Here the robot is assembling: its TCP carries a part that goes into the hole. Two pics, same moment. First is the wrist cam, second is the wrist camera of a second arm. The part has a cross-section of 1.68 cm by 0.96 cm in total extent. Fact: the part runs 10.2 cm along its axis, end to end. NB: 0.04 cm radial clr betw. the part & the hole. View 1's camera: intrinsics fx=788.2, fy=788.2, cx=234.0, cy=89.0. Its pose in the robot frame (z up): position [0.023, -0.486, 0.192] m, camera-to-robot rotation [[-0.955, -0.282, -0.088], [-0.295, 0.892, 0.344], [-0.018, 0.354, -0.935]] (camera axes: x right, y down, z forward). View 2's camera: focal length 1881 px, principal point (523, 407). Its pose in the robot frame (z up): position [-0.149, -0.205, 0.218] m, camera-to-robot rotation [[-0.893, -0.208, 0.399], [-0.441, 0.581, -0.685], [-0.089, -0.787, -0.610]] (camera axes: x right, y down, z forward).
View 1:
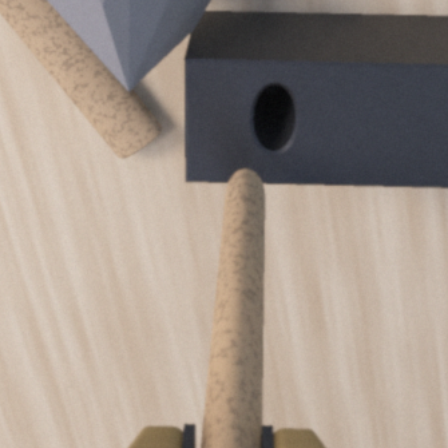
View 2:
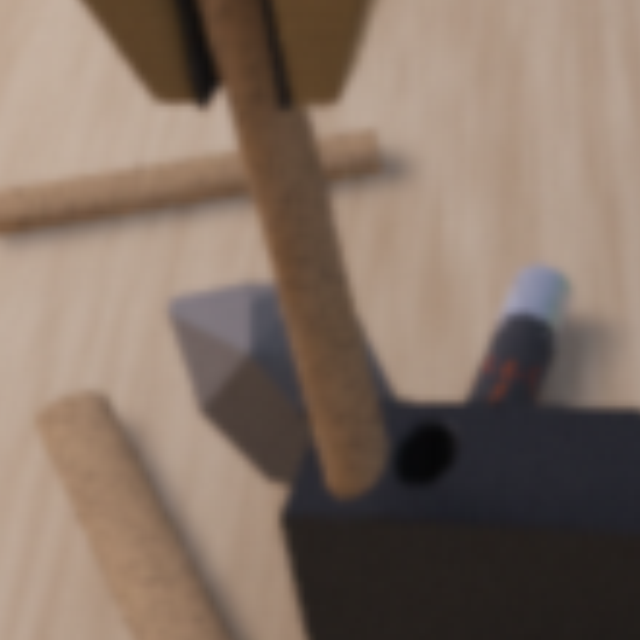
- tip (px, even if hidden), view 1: (245, 197)
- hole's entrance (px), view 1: (274, 119)
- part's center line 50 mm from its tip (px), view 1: (237, 347)
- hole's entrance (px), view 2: (426, 450)
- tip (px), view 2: (358, 464)
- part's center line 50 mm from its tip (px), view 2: (296, 217)
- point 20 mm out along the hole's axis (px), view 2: (411, 358)
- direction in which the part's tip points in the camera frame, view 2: [0.12, 0.74, 0.66]
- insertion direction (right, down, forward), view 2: [0.09, 0.79, 0.61]
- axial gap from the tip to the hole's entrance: 10 mm
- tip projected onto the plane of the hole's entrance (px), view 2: (367, 510)
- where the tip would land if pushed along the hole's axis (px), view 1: (245, 178)

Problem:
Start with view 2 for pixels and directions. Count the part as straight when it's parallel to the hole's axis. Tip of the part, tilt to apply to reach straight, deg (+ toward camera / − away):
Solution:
3°

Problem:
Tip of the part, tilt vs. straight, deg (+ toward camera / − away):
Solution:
-3°

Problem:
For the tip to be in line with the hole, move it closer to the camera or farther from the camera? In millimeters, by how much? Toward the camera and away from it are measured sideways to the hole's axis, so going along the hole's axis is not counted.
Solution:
farther, 13 mm

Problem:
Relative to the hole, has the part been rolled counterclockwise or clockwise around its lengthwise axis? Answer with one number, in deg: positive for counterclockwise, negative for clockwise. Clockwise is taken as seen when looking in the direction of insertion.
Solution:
0

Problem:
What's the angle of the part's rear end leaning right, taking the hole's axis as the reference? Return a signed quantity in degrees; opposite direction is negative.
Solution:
-3

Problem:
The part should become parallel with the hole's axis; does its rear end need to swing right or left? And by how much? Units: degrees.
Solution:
right, 3°

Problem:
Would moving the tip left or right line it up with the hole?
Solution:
right

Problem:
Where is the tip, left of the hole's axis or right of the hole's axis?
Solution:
left
